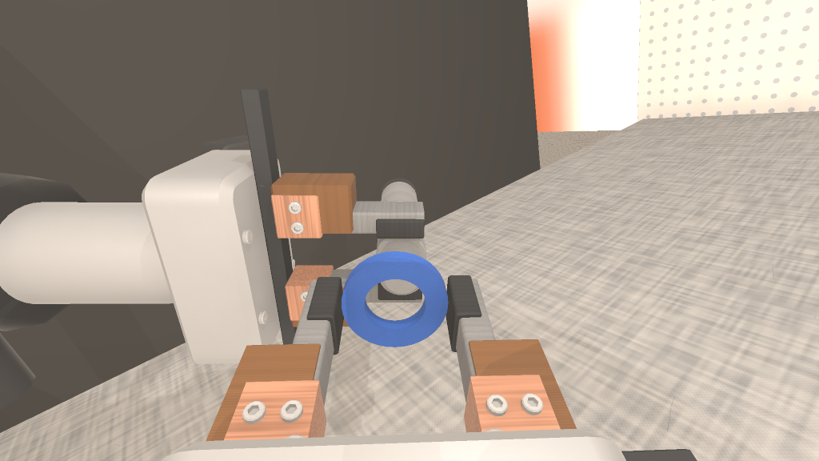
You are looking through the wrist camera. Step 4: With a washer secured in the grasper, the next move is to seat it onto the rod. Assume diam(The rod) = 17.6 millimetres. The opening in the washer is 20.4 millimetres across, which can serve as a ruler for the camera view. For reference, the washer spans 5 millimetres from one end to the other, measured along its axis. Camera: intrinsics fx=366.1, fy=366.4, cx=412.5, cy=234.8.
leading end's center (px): [395, 296]
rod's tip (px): [402, 278]
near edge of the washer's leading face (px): [393, 250]
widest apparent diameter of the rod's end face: 37 px
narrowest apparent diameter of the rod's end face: 31 px
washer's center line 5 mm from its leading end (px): [395, 305]
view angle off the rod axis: 31.5°
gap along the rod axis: 9.9 mm
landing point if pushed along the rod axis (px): [395, 281]
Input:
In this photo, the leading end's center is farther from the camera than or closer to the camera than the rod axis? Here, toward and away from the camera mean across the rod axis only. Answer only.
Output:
farther
